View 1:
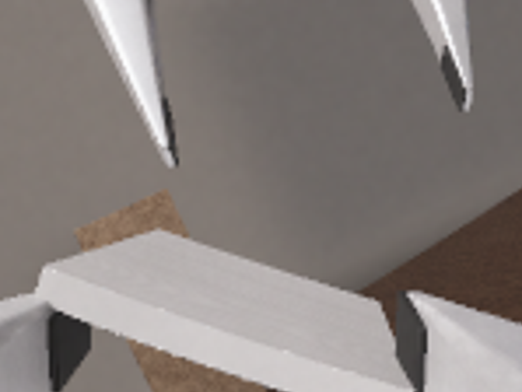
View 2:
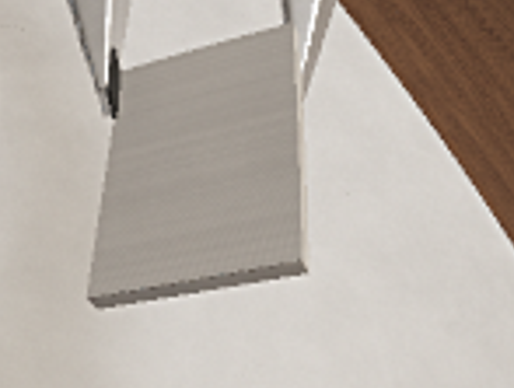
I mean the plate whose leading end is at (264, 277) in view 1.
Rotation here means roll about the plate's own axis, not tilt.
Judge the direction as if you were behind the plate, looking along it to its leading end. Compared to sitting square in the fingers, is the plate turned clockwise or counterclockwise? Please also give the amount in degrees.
17° clockwise
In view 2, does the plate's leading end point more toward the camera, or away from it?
Toward
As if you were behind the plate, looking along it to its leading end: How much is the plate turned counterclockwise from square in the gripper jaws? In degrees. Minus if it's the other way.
-17
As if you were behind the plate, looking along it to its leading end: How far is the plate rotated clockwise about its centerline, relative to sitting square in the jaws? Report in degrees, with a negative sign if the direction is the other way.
17
